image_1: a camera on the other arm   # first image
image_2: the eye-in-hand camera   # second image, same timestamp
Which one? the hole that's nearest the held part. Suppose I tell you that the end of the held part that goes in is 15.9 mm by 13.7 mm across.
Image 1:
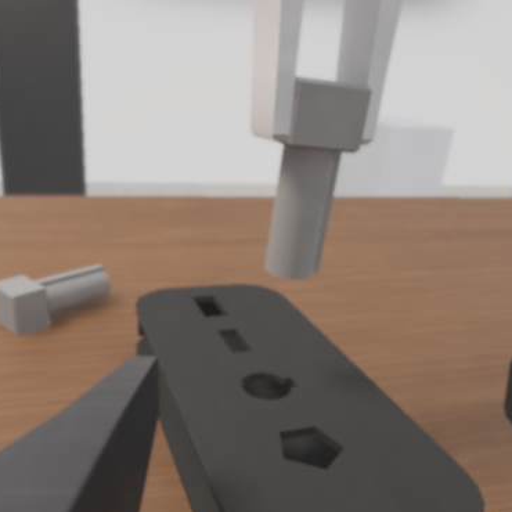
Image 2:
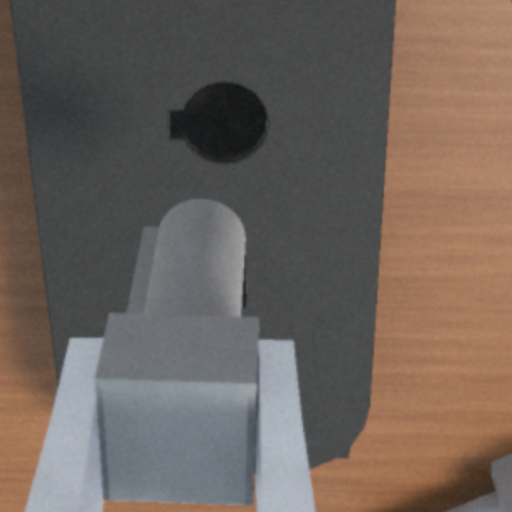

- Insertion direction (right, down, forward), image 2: [0.01, -0.59, 0.81]
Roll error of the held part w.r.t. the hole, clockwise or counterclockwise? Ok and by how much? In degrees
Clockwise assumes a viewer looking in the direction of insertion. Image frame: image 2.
Clockwise, 1.5°
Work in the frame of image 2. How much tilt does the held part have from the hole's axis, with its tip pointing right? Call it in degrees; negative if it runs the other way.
+2.9
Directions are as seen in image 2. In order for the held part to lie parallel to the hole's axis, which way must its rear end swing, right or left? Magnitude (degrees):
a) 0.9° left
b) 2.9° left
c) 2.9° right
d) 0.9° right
c
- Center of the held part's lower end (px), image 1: [287, 271]
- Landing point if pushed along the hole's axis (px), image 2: [203, 135]
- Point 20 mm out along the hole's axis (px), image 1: [272, 328]
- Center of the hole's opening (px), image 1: [266, 385]
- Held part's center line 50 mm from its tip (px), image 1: [319, 86]
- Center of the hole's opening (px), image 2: [224, 124]
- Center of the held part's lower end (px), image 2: [201, 238]
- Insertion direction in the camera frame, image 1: [-0.07, 0.91, 0.42]
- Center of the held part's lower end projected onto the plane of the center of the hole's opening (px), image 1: [274, 380]
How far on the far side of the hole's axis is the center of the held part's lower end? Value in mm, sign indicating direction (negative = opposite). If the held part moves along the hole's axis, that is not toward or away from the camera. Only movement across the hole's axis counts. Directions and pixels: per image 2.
+2.1
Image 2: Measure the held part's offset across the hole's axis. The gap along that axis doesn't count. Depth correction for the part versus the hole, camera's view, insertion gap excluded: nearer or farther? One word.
nearer
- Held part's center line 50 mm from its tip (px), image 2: [177, 441]
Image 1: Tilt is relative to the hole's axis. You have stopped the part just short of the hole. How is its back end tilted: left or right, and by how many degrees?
Right, 2.6°
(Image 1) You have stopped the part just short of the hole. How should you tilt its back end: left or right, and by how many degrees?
Left, 2.6°
